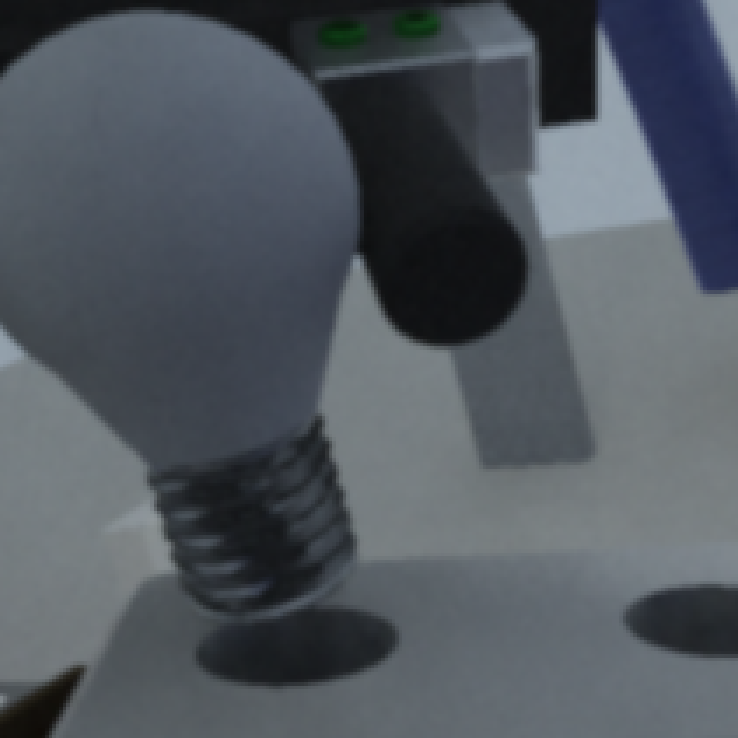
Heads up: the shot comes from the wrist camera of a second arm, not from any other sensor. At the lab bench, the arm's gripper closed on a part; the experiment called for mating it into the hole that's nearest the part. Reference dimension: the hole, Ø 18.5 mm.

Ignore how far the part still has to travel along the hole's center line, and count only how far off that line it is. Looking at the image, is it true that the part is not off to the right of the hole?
Yes

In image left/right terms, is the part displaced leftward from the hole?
Yes

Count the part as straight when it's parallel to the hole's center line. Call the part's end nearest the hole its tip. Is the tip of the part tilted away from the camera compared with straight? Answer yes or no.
yes

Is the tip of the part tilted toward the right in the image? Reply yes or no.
yes

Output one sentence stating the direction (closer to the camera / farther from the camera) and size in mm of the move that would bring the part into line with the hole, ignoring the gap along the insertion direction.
Move it 5.6 mm closer to the camera.
